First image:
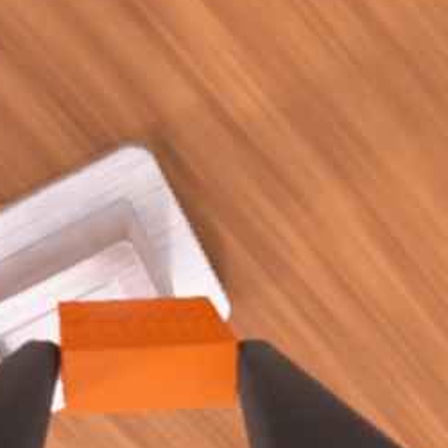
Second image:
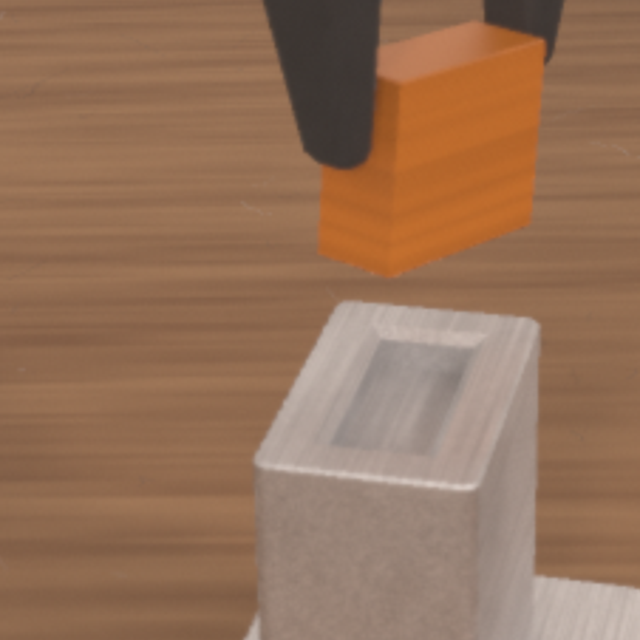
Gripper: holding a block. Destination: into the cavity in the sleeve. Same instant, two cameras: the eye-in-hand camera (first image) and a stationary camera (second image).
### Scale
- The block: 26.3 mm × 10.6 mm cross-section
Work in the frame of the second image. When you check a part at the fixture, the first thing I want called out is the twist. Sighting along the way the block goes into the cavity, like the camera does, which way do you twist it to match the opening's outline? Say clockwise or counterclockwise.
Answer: counterclockwise

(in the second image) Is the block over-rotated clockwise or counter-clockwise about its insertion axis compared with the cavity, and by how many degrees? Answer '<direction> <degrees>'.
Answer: clockwise 27

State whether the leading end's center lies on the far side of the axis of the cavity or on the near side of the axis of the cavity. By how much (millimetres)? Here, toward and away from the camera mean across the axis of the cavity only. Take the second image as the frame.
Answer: far side, 14.8 mm

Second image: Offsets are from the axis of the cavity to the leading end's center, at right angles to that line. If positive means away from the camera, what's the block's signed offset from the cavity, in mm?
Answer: +14.8 mm

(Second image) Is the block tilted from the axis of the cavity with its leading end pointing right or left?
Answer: left

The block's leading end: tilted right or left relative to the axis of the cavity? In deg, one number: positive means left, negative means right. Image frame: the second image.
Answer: 4

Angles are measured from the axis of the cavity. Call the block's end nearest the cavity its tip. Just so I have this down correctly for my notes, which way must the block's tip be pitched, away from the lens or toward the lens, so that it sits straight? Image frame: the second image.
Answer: Away

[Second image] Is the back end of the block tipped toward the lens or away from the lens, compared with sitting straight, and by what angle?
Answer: Away from the lens, 5°

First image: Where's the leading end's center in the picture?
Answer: (133, 326)

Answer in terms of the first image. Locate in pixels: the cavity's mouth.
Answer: (64, 341)

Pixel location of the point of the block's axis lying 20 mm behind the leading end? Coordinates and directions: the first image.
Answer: (149, 371)

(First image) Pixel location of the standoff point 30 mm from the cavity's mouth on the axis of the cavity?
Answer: (51, 410)

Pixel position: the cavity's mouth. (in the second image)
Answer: (402, 386)

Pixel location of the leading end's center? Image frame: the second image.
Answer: (426, 240)

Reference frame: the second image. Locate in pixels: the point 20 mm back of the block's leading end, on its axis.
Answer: (436, 75)

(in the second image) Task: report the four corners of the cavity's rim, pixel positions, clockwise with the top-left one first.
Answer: (380, 329), (474, 337), (427, 450), (325, 439)

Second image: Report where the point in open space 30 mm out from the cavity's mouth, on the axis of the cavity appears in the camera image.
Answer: (401, 143)

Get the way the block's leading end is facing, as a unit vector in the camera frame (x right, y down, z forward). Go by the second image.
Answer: [-0.03, 0.93, 0.38]

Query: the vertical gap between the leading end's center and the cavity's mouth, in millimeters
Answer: 11.5 mm

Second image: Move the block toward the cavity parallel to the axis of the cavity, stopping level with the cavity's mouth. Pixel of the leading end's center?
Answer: (426, 327)

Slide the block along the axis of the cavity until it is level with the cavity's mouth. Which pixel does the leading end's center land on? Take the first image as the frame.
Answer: (132, 305)

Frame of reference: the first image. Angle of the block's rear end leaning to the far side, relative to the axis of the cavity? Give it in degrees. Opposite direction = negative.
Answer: -1

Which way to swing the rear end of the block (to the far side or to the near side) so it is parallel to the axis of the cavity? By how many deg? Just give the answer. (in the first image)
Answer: far side, 1°
